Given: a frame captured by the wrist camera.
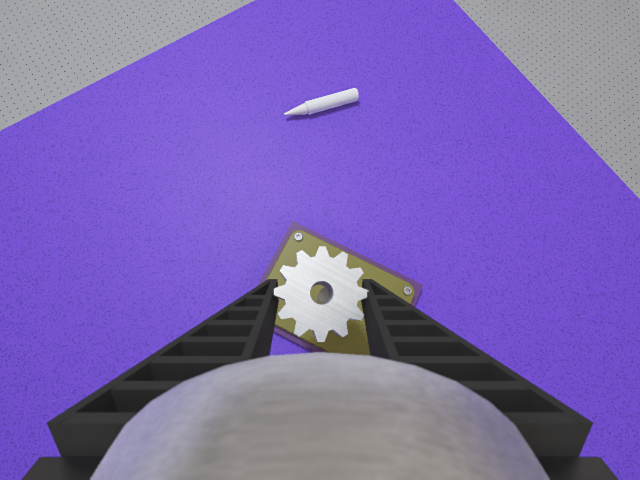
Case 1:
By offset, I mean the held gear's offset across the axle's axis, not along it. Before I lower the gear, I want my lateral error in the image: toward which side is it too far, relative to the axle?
The left.
